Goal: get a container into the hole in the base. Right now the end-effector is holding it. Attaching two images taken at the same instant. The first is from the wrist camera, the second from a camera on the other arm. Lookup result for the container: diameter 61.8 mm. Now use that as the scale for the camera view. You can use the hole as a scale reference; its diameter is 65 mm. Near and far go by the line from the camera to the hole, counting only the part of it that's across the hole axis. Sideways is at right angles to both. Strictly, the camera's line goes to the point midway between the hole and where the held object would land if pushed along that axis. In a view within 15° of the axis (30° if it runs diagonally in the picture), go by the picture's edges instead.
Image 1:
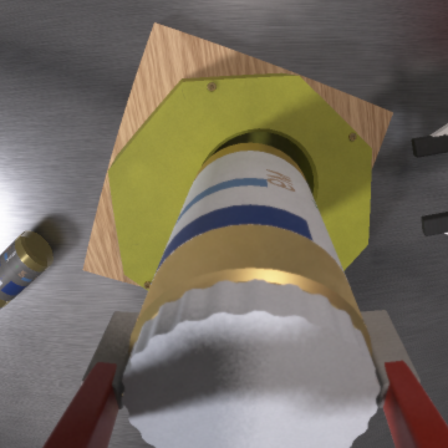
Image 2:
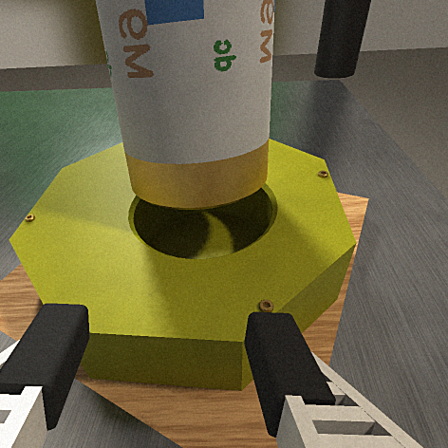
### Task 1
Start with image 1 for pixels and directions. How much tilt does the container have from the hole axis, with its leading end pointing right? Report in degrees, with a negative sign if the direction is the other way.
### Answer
9
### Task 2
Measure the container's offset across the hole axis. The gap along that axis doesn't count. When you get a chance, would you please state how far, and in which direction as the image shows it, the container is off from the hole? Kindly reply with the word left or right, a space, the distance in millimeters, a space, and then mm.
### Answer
left 6.3 mm
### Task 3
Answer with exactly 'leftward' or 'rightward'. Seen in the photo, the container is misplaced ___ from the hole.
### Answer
leftward
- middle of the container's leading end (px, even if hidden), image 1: [250, 199]
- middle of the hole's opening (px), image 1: [258, 190]
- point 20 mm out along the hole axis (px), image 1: [266, 202]
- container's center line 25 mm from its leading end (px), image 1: [250, 217]
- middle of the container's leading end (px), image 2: [198, 179]
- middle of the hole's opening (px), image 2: [201, 204]
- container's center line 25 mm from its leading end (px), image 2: [194, 125]
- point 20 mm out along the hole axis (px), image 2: [197, 167]
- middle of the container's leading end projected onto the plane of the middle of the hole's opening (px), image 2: [199, 196]
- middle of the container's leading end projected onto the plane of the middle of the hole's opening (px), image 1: [246, 194]
